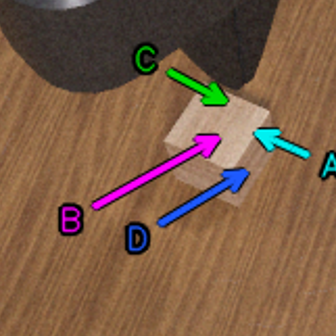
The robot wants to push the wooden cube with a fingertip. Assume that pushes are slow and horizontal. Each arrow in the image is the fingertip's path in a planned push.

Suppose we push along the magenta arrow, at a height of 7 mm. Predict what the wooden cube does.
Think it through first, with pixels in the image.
The push goes from (95, 206) to (216, 138).
In the image, it goes mostly right.
The center of mass is at (221, 145). Projected to the push's height, it's at (224, 156).
The push's line passes above the center of mass.
Pushing right, above the center of mass, turns it clockwise.
Answer: It slides, and turns clockwise by about 45° (seen from above).
